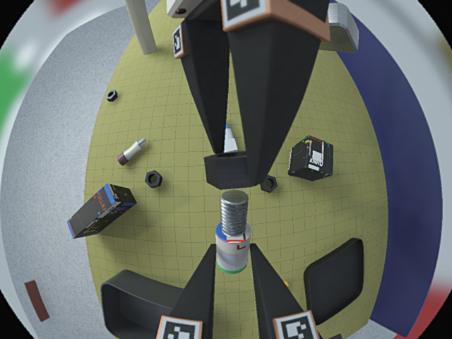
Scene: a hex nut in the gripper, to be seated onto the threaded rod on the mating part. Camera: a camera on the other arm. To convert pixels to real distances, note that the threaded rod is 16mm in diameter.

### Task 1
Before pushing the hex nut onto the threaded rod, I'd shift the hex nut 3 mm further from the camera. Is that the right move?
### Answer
Not yet. Swing the hex nut's back end 5.7° to the right and 9.0° nearer to the camera, pivoting on its leading end. Then make that move, and guide it straight on.
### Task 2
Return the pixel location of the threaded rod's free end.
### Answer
(234, 195)
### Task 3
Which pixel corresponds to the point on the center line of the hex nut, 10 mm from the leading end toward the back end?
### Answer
(233, 161)
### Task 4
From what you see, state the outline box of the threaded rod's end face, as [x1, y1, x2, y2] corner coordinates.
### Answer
[221, 189, 247, 202]
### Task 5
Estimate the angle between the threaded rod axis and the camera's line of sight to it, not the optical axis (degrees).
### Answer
59.1°
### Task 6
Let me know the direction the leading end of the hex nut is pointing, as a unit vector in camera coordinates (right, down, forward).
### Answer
[0.09, 0.97, 0.21]
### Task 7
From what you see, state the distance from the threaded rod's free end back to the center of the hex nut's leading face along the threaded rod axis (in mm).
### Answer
11 mm
